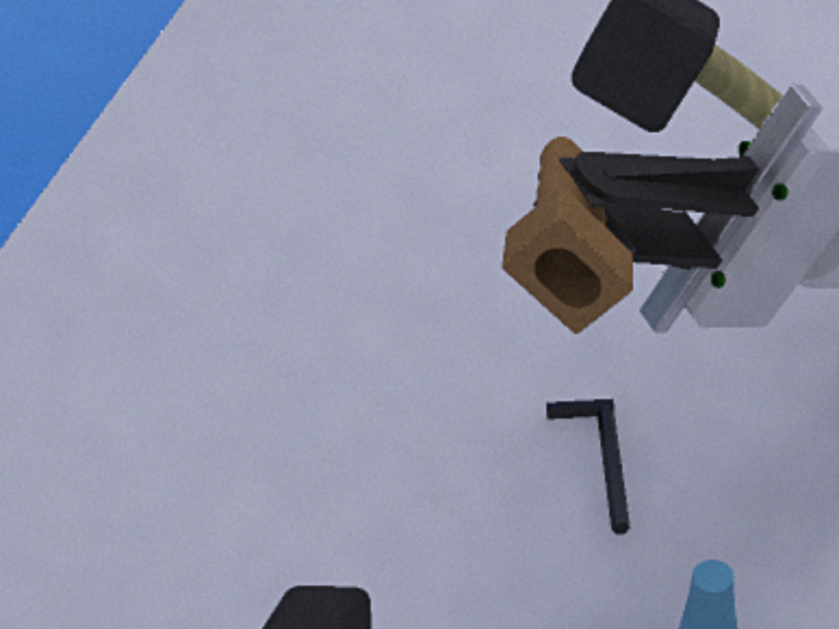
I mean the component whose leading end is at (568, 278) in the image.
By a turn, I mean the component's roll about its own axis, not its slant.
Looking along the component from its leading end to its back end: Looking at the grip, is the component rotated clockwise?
yes
